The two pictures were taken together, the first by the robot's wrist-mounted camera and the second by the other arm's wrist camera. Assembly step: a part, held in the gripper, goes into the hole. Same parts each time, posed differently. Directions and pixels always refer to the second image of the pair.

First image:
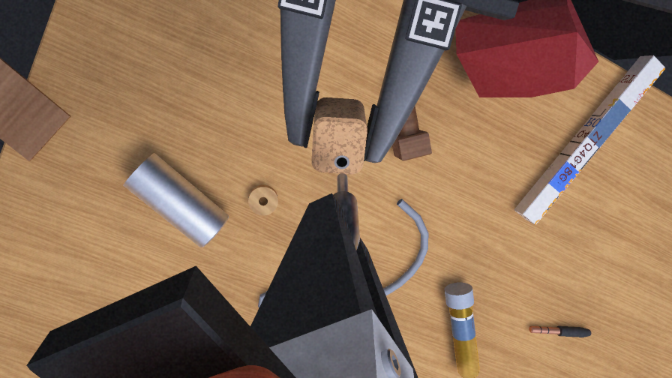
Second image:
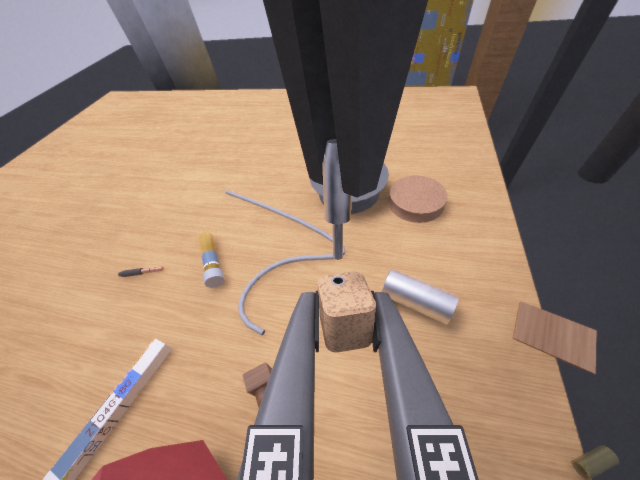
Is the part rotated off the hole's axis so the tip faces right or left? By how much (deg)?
0°

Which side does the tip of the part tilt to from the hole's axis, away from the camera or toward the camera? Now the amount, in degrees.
0°

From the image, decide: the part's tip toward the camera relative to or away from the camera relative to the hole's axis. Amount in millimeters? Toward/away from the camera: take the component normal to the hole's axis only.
Away, 0.1 mm

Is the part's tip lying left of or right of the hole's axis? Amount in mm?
0.0 mm

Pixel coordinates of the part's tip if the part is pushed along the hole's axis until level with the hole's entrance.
(338, 280)

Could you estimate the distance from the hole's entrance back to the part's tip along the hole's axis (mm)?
11.8 mm

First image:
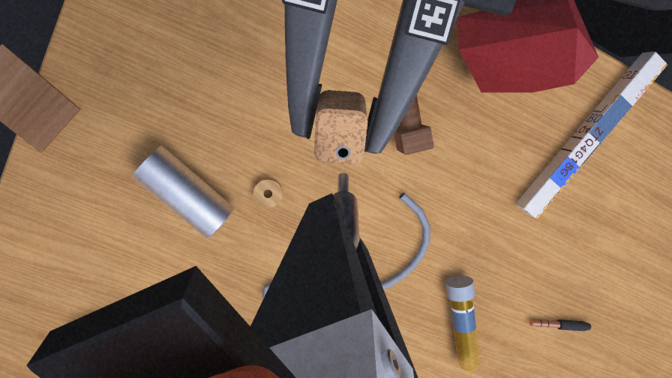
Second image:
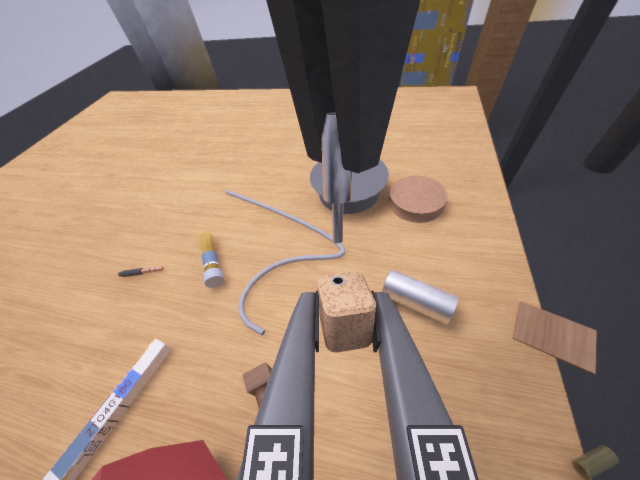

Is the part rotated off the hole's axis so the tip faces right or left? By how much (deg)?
0°

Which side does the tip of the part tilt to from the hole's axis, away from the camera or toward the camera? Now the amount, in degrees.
0°

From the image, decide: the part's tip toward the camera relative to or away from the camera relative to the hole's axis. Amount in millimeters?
0.0 mm

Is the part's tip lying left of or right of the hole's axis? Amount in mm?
0.0 mm

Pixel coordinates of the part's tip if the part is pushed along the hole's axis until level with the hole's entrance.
(338, 280)

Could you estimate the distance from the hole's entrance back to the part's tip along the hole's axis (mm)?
19.6 mm
